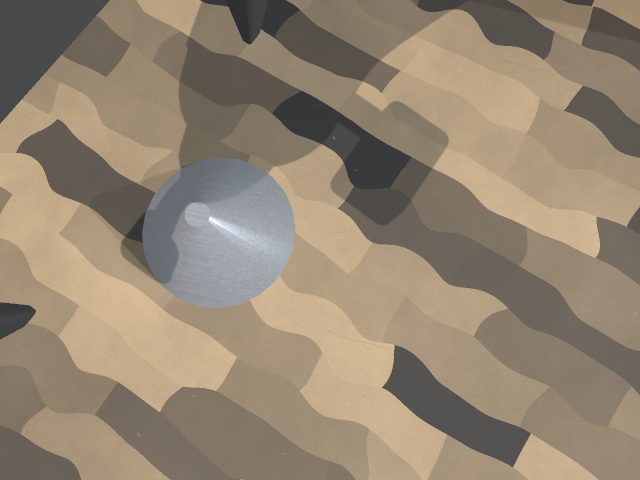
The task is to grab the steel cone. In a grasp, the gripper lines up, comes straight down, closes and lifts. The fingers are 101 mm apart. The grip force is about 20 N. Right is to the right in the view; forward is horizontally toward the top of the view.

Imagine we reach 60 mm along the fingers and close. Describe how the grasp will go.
It slips out of the fingers as they lift.
